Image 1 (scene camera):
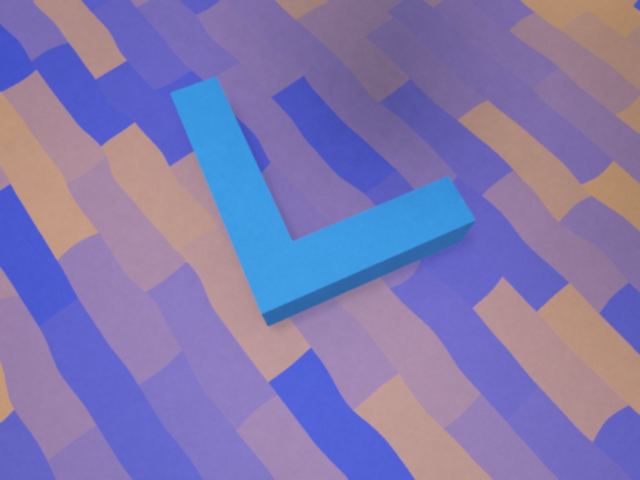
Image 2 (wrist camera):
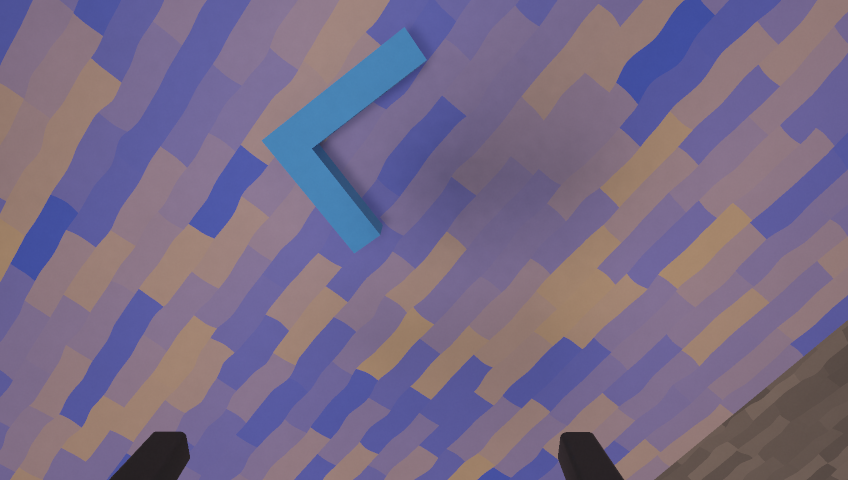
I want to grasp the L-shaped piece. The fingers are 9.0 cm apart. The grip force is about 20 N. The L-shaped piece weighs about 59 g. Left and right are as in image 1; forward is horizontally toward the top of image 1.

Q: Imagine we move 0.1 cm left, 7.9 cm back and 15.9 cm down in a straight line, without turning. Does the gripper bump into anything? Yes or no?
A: No
